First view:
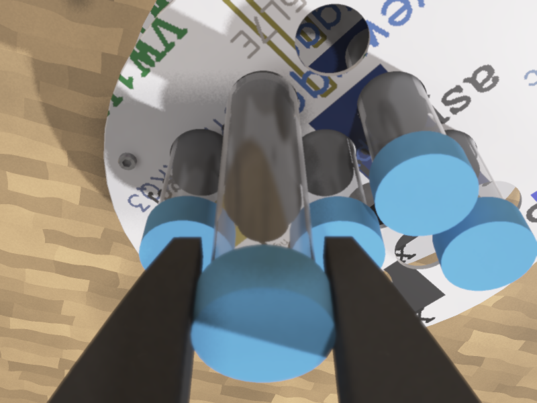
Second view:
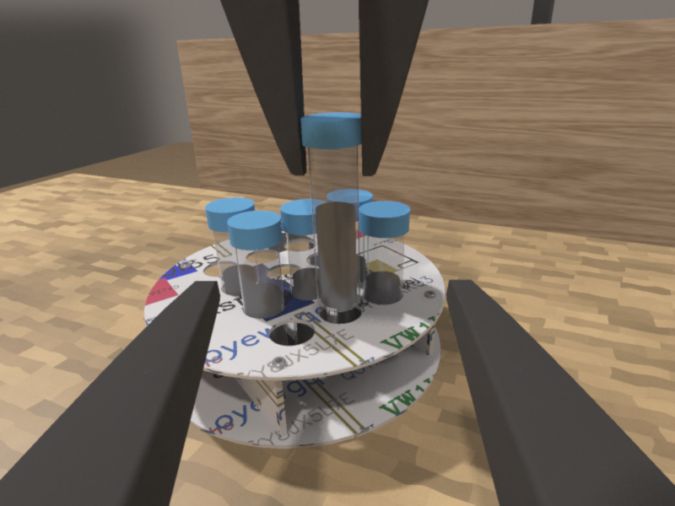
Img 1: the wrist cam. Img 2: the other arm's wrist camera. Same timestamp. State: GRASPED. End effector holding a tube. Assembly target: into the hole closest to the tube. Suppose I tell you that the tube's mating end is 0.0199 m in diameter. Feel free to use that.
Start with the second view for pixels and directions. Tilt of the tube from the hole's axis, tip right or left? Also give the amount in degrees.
right, 1 degree
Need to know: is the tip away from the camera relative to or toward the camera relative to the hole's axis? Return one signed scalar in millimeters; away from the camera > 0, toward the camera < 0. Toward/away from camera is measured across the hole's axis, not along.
-4
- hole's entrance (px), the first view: (263, 103)
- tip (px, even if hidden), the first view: (262, 104)
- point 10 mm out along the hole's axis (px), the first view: (263, 119)
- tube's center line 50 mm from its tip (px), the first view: (262, 214)
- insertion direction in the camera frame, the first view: [0.00, -0.61, 0.80]
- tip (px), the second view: (339, 301)
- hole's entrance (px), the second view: (340, 311)
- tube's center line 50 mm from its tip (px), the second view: (334, 198)
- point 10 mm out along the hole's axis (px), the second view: (339, 293)
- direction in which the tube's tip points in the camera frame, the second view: [0.04, 0.91, 0.42]
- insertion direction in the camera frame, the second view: [0.03, 0.91, 0.42]
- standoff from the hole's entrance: 8 mm
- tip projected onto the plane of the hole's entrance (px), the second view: (339, 316)
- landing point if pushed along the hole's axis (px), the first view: (262, 90)
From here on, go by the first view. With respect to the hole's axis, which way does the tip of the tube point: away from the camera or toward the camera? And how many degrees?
0 degrees
